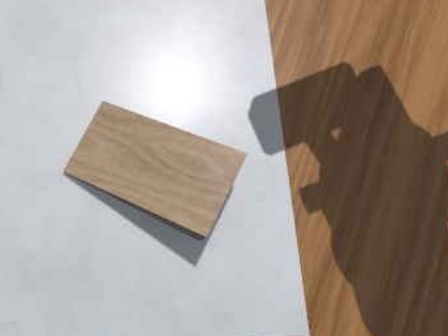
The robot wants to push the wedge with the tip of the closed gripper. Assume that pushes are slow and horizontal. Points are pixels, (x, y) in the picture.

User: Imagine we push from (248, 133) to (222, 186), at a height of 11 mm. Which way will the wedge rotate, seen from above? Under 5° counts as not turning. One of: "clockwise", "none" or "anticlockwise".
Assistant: clockwise
